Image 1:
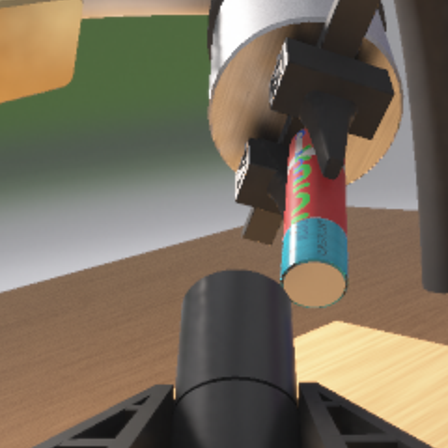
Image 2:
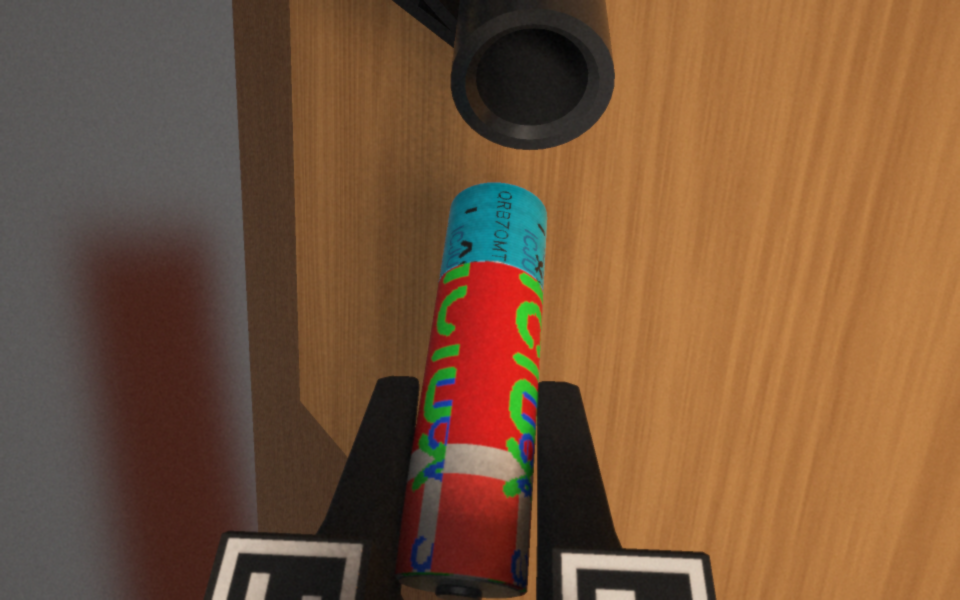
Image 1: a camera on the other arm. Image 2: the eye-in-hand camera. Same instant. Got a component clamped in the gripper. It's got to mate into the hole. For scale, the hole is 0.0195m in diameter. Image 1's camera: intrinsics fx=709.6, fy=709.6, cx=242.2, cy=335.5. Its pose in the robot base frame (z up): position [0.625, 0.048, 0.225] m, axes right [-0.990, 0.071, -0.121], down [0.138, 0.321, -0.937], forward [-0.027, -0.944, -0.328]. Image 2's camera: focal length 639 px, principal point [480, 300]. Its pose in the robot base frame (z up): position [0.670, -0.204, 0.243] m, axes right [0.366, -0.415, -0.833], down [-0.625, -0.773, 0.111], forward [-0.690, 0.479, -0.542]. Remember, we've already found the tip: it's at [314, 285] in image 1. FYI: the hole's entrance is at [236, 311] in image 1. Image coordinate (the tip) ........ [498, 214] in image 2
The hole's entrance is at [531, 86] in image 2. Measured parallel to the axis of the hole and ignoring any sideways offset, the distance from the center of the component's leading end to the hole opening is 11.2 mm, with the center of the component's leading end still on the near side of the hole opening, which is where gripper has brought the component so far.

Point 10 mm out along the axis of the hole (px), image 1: [236, 285]
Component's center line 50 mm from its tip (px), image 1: [316, 176]
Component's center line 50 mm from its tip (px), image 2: [470, 477]
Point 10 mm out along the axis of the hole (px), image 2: [531, 124]
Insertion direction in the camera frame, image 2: [0.05, -0.81, 0.59]
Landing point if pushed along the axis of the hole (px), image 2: [500, 173]
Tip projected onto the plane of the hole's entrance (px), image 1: [317, 314]

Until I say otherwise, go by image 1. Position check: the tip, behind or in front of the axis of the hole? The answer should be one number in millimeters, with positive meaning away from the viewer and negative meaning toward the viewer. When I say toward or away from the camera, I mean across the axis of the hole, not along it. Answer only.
2.6

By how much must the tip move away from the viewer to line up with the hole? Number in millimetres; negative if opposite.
-2.6

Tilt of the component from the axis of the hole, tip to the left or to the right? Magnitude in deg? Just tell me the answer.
Left, 5.0°

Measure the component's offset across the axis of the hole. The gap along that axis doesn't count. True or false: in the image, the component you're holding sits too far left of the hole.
False

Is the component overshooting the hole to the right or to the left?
right

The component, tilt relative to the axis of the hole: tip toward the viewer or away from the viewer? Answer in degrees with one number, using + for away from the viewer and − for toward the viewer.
1.1

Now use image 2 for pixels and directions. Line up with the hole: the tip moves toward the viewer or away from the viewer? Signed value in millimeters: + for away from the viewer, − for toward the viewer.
-20.0

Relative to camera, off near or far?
Far
